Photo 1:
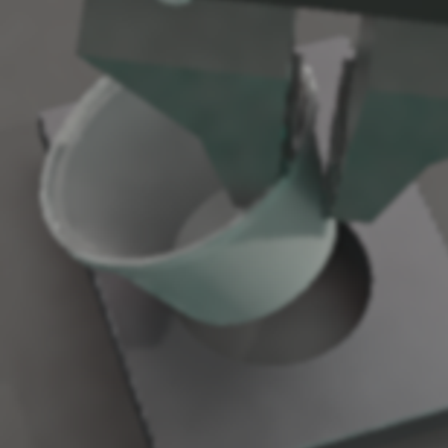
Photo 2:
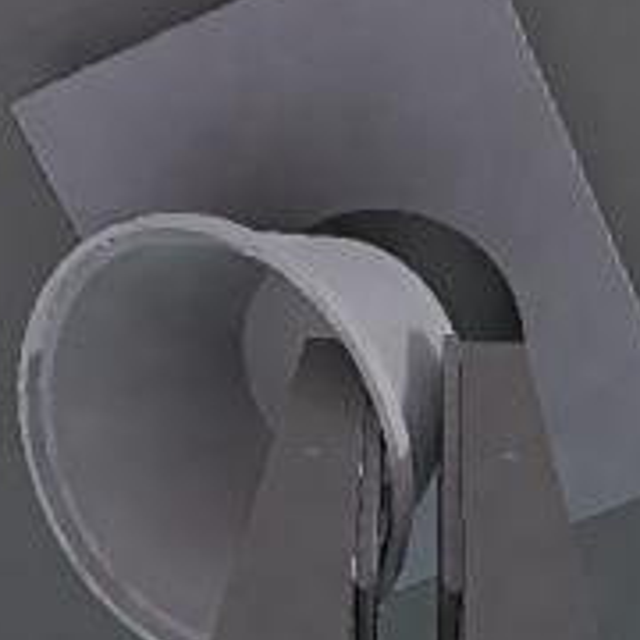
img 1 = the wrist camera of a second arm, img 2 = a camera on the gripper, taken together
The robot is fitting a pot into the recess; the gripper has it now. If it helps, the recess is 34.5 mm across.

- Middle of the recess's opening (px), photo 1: (269, 275)
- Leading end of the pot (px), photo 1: (249, 246)
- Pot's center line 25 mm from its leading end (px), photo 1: (180, 151)
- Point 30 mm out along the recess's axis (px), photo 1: (278, 168)
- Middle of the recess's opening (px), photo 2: (381, 345)
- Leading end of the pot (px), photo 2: (347, 365)
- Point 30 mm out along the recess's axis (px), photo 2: (366, 465)
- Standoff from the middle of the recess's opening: 7.1 mm
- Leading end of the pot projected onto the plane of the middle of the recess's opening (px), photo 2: (351, 341)
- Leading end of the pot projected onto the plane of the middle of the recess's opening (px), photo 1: (247, 270)
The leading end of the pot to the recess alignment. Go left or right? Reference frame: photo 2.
Right
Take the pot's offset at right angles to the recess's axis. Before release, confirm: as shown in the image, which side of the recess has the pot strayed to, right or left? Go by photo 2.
Left
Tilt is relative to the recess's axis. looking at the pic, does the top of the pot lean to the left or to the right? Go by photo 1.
left
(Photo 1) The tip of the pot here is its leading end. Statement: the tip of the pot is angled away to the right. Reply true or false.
true
